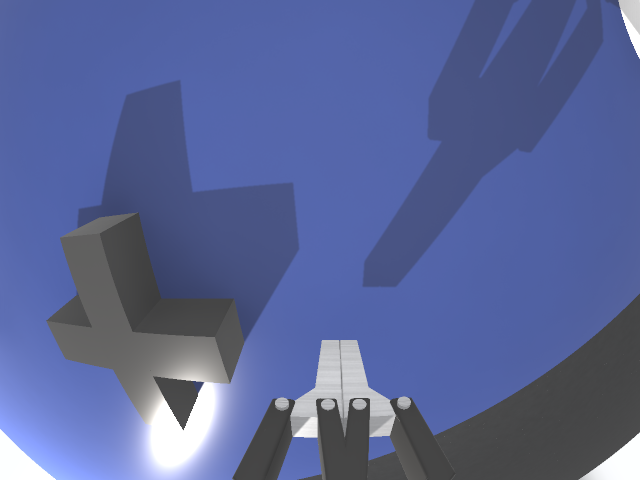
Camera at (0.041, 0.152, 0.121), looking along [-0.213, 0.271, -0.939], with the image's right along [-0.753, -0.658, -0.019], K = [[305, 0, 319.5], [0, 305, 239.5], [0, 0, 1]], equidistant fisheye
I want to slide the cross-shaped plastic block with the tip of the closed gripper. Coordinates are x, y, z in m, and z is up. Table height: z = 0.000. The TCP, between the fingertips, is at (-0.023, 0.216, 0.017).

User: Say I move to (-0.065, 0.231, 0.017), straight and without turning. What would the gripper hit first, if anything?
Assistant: Nothing

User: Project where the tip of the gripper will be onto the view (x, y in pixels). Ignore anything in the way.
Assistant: (377, 404)

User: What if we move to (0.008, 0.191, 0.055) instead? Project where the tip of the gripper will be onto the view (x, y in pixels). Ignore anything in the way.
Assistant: (322, 333)

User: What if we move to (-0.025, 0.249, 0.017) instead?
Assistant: (295, 388)
